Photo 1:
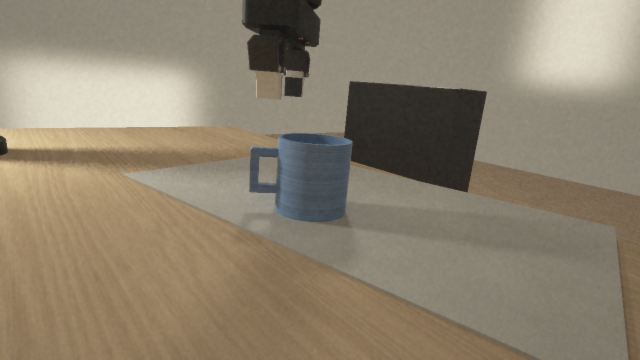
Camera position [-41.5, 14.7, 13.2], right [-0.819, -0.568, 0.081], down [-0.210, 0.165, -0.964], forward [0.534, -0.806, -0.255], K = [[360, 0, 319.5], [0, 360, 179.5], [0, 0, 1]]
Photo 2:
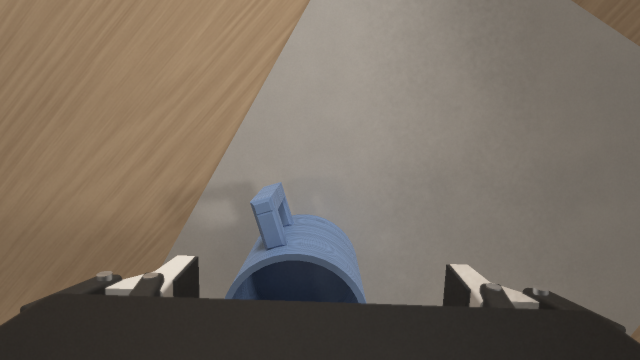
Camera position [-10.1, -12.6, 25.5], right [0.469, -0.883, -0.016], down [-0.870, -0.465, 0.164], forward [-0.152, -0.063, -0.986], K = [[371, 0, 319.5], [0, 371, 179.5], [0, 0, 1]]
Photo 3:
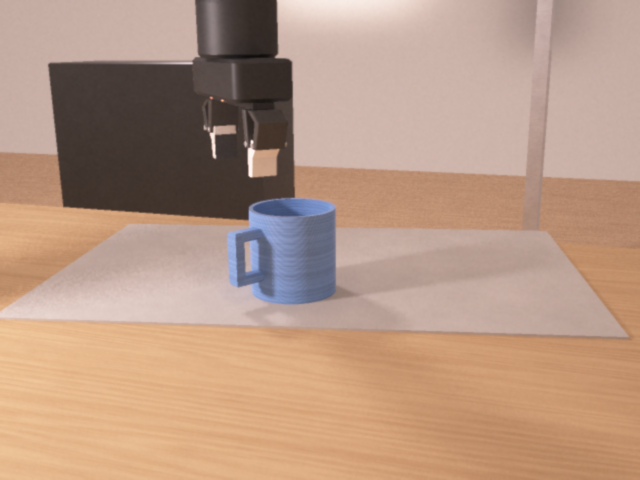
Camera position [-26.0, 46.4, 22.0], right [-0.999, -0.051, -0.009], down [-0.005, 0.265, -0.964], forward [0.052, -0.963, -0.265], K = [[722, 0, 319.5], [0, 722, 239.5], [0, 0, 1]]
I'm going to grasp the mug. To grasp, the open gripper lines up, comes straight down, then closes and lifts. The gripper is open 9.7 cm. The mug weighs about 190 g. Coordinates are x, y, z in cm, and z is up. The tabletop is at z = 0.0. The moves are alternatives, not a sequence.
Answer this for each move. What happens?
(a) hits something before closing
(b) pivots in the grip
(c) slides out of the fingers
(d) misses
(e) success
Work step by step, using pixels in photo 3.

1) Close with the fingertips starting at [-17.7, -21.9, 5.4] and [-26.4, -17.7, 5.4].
Open fingertips: [272, 217] and [361, 228]
Their height above the table: 5.4 cm
Way in: clear.
The fingers overlap it by 2.3 cm from their tips.
They meet a corner or a slope.
That's too steep for friction to hold.
Answer: c

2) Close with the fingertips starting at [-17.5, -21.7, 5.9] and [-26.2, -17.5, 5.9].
Open fingertips: [270, 212] and [360, 223]
Their height above the table: 5.9 cm
Way in: clear.
The fingers overlap it by 1.8 cm from their tips.
They meet a corner or a slope.
That's too steep for friction to hold.
Answer: c
